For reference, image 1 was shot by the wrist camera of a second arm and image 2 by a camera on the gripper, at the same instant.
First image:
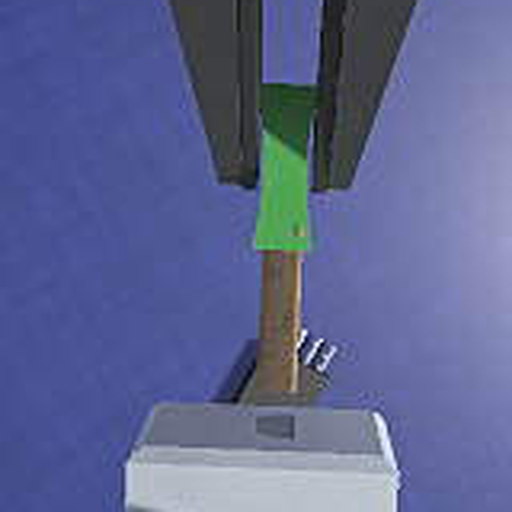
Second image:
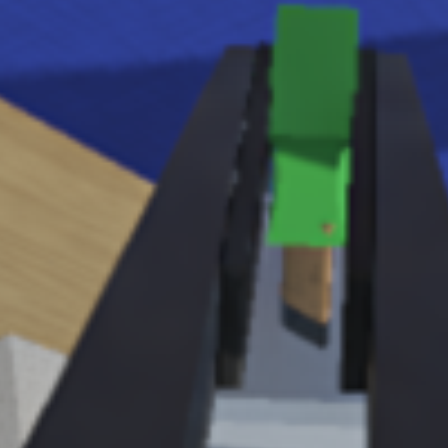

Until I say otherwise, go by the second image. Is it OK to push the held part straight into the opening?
Yes. It's lined up and straight, so guide it straight in.
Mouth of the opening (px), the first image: (275,425)
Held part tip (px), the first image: (276,382)
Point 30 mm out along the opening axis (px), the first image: (285,202)
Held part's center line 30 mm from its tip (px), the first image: (286,157)
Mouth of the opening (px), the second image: (306,290)
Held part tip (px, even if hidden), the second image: (307,266)
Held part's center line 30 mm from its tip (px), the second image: (312,122)
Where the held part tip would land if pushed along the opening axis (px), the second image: (306,290)
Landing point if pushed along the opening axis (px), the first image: (274,425)
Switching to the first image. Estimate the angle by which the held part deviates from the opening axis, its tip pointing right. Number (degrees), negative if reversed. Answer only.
0
